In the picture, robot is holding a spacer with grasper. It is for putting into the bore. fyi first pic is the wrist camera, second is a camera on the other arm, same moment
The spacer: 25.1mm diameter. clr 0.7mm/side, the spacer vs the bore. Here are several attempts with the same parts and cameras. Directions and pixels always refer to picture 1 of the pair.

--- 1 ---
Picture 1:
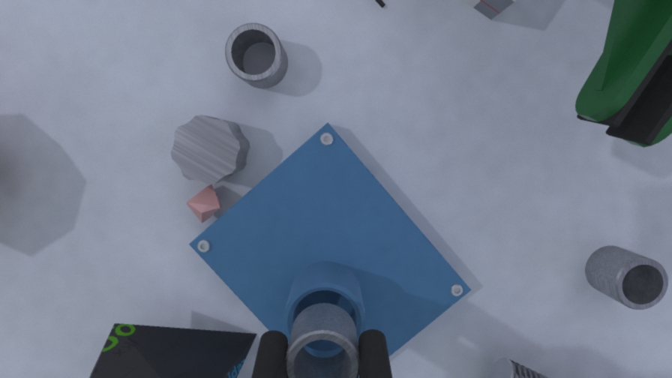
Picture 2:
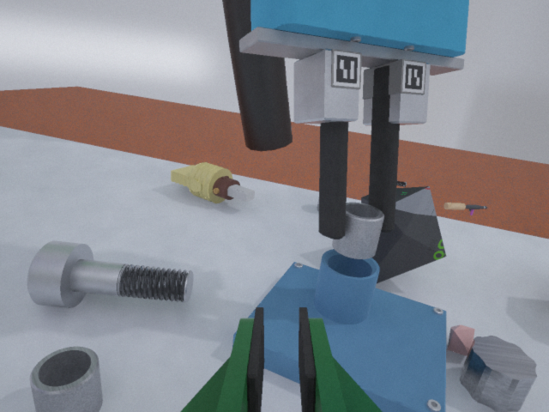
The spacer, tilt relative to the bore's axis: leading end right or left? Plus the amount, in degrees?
0 degrees
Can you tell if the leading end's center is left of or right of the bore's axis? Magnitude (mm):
0 mm
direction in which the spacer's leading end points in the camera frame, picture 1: [-0.01, -0.11, 0.99]

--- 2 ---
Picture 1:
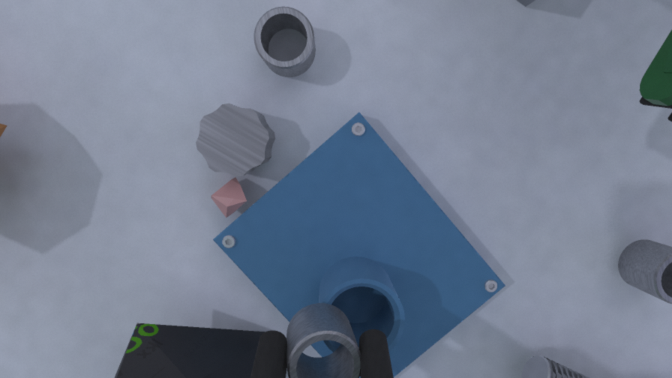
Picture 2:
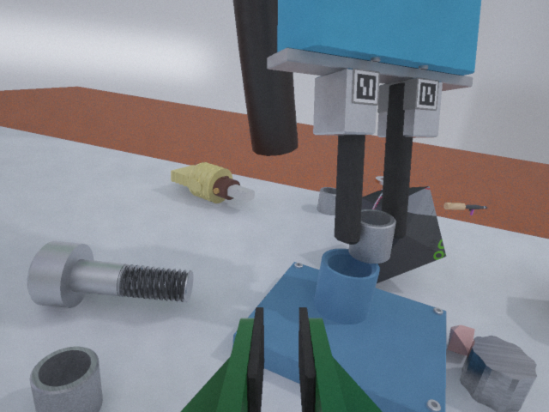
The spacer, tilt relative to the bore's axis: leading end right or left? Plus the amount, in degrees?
left, 6 degrees
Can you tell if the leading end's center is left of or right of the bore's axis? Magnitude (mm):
left, 17 mm
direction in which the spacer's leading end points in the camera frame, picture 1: [-0.13, -0.12, 0.98]

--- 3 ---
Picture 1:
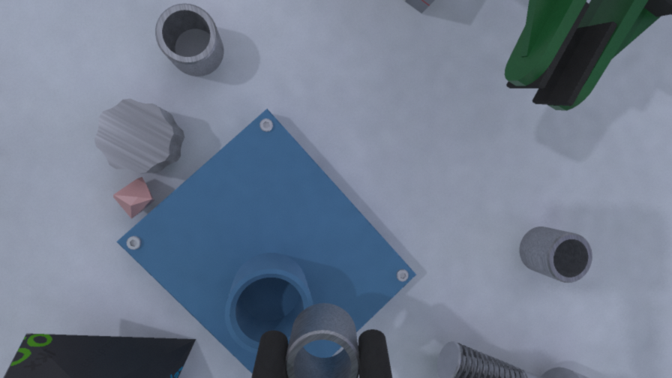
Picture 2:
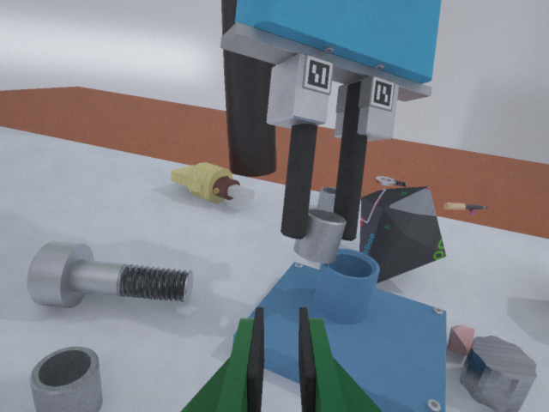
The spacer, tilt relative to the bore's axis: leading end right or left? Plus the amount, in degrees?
right, 9 degrees
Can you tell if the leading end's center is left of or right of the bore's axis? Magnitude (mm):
right, 19 mm
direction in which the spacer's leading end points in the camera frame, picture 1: [-0.01, -0.11, 0.99]

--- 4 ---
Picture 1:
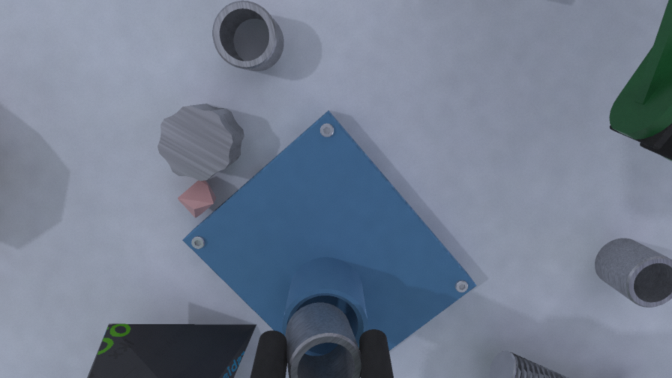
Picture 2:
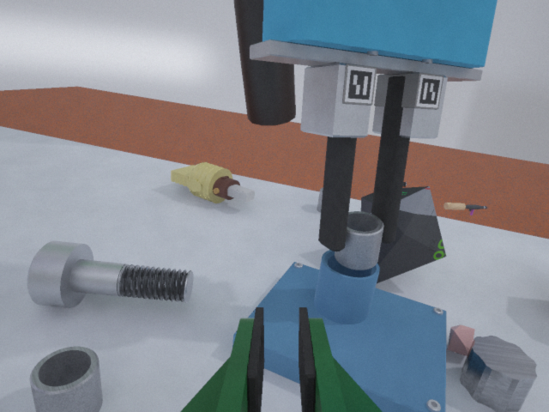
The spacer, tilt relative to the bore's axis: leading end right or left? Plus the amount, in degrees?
left, 8 degrees
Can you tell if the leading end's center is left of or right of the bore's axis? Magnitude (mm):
left, 3 mm
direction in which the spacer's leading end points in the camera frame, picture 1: [-0.16, -0.17, 0.97]
